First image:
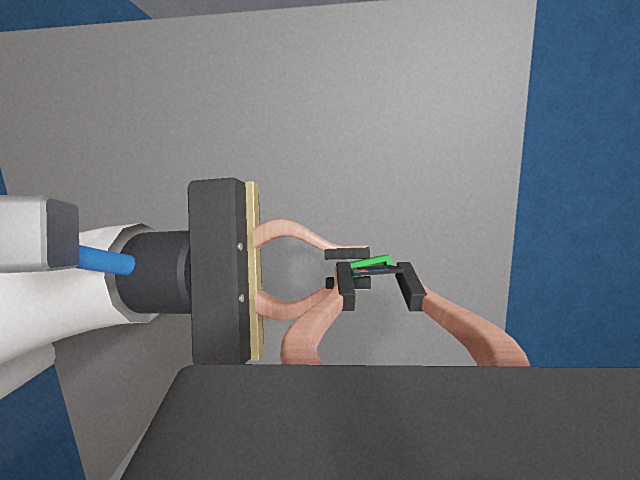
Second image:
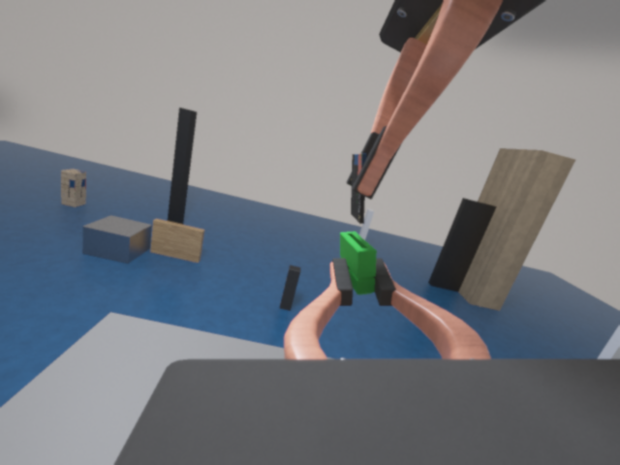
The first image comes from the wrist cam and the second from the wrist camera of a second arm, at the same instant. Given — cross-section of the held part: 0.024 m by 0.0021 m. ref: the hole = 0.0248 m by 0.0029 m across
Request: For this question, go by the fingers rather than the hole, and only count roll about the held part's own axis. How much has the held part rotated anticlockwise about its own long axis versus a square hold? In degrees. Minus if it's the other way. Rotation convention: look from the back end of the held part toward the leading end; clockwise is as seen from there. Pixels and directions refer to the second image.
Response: 5
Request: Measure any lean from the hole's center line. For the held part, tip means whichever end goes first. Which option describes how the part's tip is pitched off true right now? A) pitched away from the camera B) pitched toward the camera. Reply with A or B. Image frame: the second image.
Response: B
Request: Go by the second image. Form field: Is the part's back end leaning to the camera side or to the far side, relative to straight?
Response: The back end leans 3° to the far side.
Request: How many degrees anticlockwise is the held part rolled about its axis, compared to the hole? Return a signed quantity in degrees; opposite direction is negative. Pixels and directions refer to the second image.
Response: -8
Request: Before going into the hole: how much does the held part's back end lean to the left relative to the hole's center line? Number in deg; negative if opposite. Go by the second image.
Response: 0
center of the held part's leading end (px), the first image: x=368, y=268
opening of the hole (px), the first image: x=367, y=267
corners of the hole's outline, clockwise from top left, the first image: x=346, y=269, x=386, y=260, x=387, y=265, x=347, y=273
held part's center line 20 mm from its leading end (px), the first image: x=374, y=270
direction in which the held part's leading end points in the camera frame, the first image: [0.01, 0.03, 1.00]
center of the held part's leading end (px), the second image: x=356, y=218
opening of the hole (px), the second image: x=356, y=240
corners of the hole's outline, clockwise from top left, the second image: x=347, y=233, x=351, y=233, x=367, y=248, x=362, y=248
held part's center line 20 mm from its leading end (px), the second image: x=358, y=179
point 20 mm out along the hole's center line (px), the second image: x=357, y=202
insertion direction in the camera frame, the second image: [0.02, 0.96, 0.29]
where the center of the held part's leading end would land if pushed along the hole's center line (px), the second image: x=356, y=240
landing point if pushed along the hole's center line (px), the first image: x=367, y=266
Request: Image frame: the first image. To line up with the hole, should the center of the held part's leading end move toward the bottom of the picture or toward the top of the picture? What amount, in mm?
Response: down, 0.3 mm
